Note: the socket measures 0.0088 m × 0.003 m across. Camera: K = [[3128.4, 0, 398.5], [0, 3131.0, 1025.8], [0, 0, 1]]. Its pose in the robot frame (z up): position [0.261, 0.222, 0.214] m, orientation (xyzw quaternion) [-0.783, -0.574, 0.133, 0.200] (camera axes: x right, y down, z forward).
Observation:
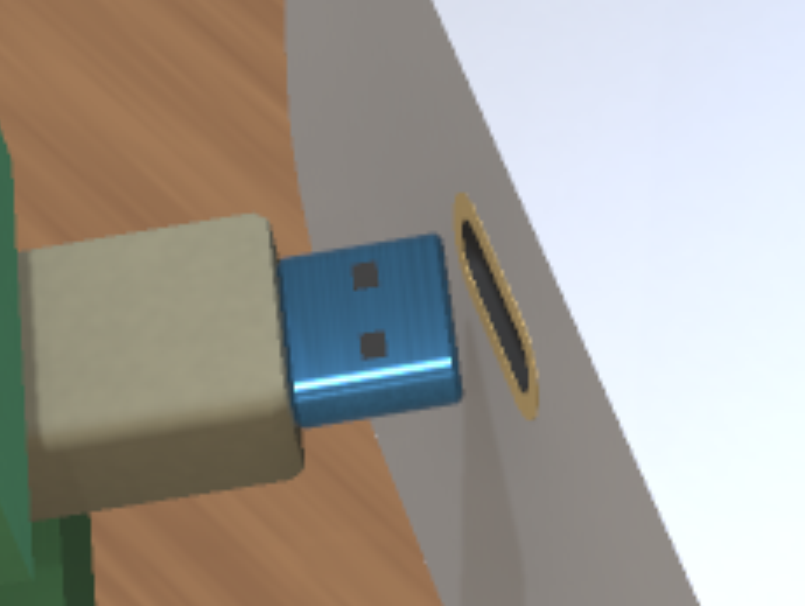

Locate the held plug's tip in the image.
[452, 316]
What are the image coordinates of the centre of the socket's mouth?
[495, 305]
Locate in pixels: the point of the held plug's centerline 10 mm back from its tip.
[215, 355]
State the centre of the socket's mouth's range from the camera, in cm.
13.3 cm
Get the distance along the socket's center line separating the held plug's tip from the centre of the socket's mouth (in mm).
1.9 mm
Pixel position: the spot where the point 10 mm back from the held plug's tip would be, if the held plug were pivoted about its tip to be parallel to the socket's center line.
[220, 371]
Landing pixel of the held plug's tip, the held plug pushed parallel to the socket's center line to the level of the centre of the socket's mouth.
[496, 306]
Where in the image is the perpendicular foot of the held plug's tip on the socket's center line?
[452, 315]
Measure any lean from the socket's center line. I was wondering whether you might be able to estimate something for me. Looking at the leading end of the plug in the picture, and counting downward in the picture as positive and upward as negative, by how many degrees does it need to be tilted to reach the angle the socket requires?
-4°
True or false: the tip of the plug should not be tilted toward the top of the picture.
False
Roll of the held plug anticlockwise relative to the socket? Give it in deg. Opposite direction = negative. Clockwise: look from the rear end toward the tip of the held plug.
0
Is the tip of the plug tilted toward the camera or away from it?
toward
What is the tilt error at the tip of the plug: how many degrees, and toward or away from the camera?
15° toward the camera
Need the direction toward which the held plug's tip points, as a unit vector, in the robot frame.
[0.21, 0.96, 0.16]
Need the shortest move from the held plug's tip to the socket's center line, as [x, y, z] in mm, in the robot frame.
[0.0, 0.0, 0.0]
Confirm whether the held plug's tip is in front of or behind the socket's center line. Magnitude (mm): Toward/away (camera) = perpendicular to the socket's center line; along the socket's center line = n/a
0.0 mm
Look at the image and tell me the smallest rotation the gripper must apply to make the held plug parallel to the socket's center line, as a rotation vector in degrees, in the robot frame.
[-9, 0, 12]
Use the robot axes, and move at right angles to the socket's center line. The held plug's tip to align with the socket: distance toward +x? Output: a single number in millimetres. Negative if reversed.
0.0
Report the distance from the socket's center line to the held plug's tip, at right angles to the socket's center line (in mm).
0.0 mm
